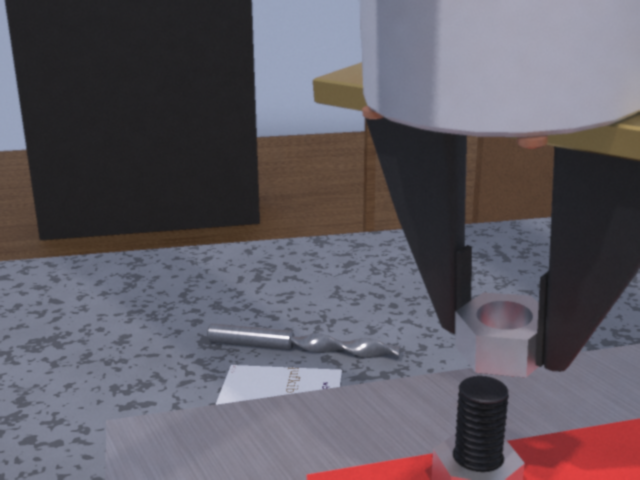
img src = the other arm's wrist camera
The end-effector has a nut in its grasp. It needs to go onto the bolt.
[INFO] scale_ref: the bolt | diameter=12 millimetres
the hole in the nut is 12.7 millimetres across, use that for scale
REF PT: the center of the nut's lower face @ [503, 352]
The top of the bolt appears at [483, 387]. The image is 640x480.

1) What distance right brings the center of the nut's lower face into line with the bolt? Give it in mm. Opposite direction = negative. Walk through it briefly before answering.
Leading end at [503, 352], bolt at [483, 387]
Gap along the axis ≈ 8.9 mm
Pushed straight on, it lands at [500, 384]
Its miss has a component of 16.2 px right
Scale that way ≈ 4.32 px/mm
Offset = 16.2 / 4.32 = 3.7 mm
=> -3.7
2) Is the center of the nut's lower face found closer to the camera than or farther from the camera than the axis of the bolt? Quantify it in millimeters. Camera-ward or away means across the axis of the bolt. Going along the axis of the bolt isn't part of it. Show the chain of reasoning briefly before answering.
Leading end at [503, 352], bolt at [483, 387]
Gap along the axis ≈ 8.9 mm
Pushed straight on, it lands at [500, 384]
Its miss has a component of 4.9 px farther from the camera
Scale that way ≈ 2.2 px/mm
Offset = 4.9 / 2.2 = 2.2 mm
=> Farther, 2.2 mm
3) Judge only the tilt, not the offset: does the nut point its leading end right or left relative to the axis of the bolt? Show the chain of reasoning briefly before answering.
Leading end at [503, 352]
10 mm back along its center line: [504, 315]
If it were straight, that would be at [506, 313]
The difference has a component of 2.2 px left
At about 4.48 px/mm, that's 2.2 / 4.48 = 0.5 mm
Its tail end leans asin(0.5 / 10) = 3° that way, so its leading end points right
=> Right
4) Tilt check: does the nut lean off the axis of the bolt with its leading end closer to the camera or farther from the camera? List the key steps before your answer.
If it were straight, the nut would be seen about 61° from end-on
It's seen about 56° from end-on
Its tail end leans 61 - 56 = 5° closer to the camera, so its leading end points farther from the camera
=> Farther
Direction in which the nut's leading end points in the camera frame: [0.08, 0.90, 0.43]
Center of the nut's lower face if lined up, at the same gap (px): [486, 354]
